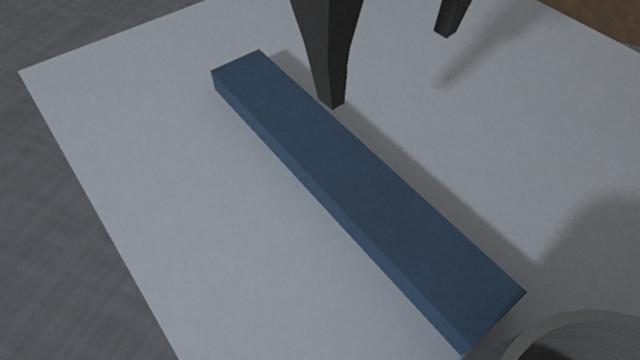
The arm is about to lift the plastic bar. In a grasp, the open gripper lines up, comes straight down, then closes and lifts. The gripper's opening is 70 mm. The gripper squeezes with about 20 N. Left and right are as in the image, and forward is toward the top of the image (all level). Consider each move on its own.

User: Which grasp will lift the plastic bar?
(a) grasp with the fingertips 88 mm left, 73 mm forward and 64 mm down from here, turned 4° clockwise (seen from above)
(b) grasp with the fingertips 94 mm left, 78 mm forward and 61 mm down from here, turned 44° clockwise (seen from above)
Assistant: (a)

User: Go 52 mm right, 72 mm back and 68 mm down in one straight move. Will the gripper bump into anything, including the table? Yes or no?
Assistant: Yes

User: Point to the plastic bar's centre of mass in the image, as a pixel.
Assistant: (338, 169)

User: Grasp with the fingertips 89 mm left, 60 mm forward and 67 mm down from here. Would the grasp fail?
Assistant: No

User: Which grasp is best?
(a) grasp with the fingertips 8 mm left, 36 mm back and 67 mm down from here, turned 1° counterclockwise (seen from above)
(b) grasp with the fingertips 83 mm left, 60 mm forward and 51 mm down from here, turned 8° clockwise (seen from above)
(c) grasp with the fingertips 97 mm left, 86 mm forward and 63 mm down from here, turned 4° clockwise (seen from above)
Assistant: (a)

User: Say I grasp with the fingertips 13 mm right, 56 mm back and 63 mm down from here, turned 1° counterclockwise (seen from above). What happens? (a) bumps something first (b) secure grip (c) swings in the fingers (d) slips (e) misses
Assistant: b

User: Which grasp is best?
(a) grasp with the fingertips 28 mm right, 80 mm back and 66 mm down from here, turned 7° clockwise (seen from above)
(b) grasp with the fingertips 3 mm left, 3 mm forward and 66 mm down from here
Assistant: (a)

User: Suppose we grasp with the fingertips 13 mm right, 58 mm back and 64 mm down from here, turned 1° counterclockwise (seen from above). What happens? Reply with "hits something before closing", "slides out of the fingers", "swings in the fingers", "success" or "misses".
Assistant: success
